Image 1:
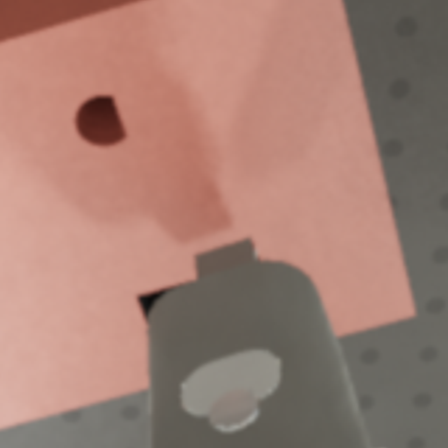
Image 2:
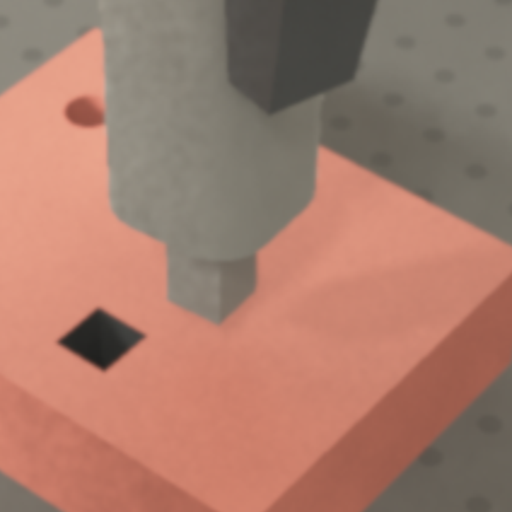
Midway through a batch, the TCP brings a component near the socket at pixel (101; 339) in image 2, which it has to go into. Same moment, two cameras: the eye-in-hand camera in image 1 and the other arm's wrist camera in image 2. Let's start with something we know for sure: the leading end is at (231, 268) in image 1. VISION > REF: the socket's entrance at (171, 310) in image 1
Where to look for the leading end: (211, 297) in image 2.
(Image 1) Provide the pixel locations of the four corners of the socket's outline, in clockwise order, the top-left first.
(135, 295), (192, 279), (207, 324), (151, 340)

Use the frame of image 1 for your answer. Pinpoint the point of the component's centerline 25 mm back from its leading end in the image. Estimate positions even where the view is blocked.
(257, 416)

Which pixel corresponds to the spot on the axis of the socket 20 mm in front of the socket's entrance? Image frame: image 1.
(187, 427)

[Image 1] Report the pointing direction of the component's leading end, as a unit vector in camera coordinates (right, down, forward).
[-0.01, -0.36, 0.93]

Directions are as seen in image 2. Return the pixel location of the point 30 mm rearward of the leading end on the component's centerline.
(214, 66)

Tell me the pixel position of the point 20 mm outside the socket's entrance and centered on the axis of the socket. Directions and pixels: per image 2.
(91, 204)

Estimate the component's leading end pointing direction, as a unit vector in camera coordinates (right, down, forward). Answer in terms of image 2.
[-0.02, 0.66, 0.75]

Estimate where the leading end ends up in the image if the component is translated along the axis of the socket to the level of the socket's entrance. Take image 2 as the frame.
(211, 335)

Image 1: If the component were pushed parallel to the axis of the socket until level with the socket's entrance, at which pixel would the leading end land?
(225, 239)

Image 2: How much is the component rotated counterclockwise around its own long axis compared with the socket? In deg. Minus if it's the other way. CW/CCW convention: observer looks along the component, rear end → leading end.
+4.2

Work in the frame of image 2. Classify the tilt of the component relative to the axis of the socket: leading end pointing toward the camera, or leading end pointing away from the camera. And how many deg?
toward, 3.4 degrees

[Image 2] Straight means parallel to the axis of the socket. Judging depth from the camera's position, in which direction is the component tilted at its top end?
Away from the camera's position

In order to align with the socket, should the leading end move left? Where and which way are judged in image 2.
yes

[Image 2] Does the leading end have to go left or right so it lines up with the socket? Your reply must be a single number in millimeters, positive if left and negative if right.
+12.5

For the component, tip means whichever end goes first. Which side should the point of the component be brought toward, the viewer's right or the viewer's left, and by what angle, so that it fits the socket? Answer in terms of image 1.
The viewer's left, 2.0°

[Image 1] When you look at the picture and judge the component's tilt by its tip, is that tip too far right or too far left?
The tip is too far right.
